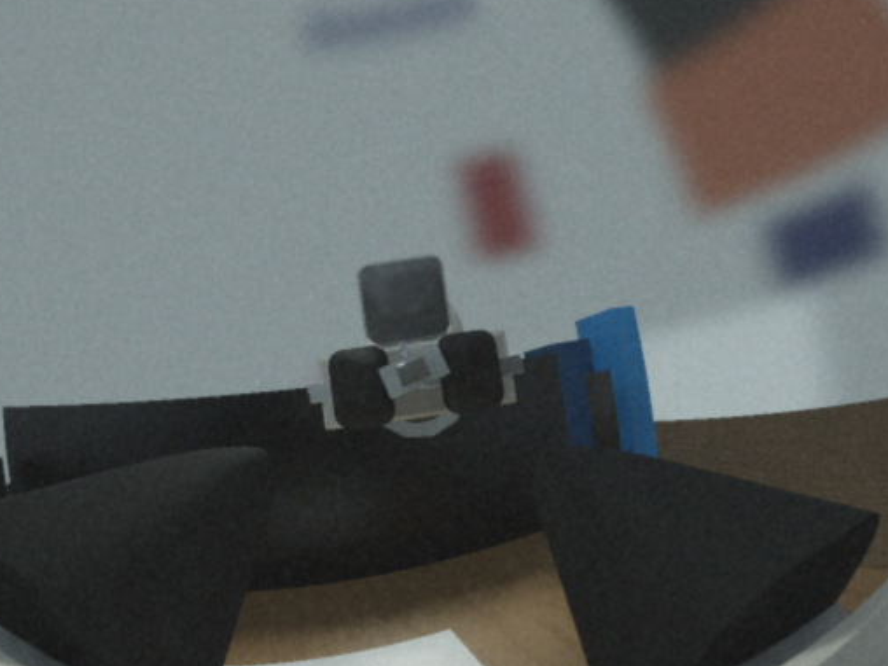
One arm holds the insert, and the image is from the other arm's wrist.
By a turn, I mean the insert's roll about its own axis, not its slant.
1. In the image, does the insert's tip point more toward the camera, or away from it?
Toward

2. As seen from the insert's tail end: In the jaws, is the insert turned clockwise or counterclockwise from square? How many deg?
15.9° clockwise

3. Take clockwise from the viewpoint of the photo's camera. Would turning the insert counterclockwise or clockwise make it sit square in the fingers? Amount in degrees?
15.9° clockwise
